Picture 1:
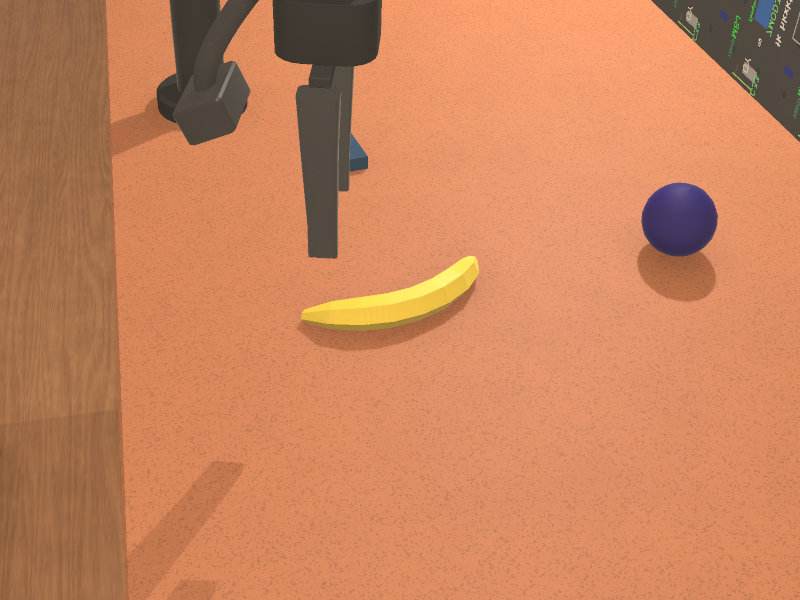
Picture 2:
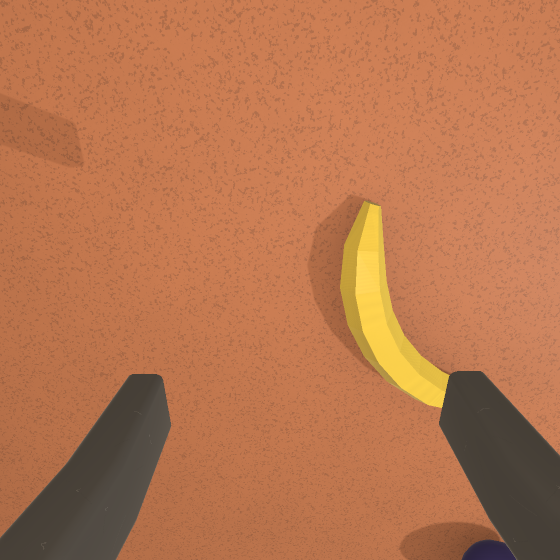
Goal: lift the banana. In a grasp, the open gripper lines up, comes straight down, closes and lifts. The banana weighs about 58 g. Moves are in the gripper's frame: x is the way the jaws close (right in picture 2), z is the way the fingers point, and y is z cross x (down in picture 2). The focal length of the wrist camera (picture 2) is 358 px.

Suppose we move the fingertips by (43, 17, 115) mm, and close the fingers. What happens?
It's held firmly, and lifts cleanly.

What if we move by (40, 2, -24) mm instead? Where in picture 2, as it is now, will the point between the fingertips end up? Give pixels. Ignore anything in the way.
(517, 495)

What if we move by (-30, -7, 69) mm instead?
(223, 273)

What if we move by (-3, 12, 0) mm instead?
(293, 436)

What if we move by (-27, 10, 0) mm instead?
(203, 431)
